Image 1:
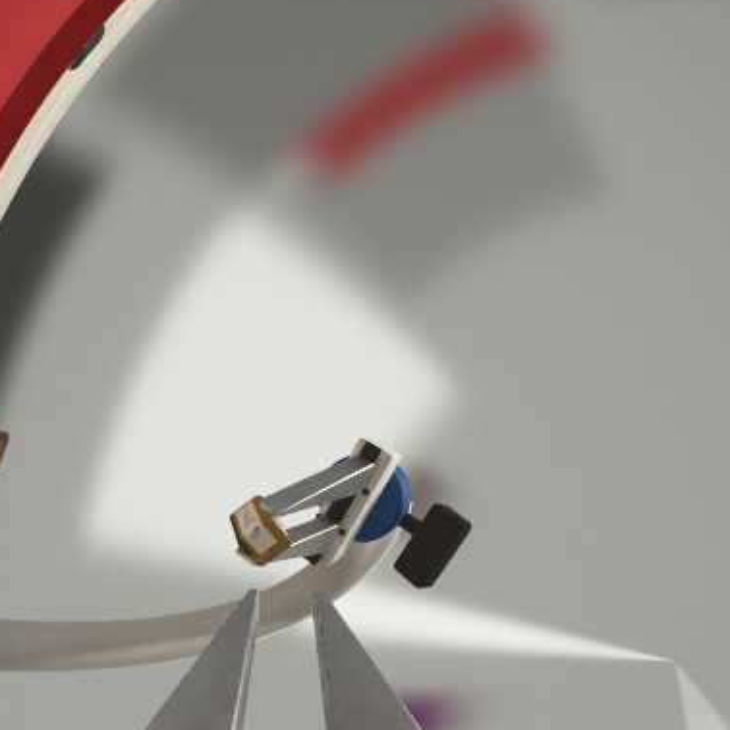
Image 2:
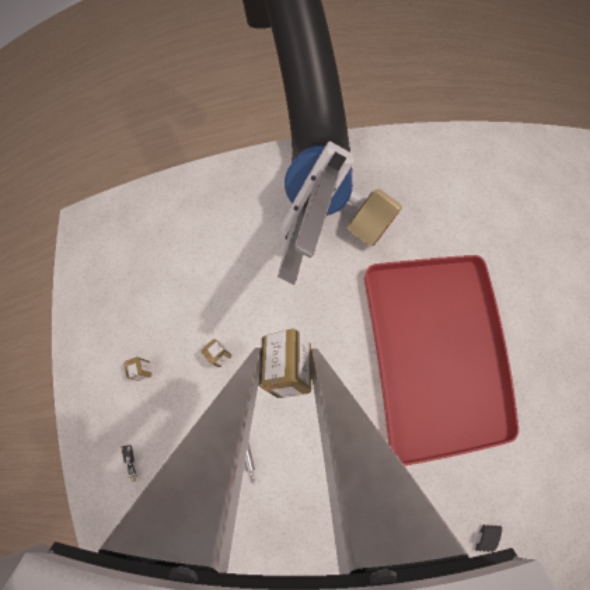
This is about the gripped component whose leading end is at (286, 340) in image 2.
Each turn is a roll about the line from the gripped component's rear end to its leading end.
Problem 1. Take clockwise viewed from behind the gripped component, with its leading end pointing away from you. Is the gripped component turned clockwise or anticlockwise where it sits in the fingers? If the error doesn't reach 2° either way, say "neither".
anticlockwise

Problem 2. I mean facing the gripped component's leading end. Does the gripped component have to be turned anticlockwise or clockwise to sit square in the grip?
anticlockwise
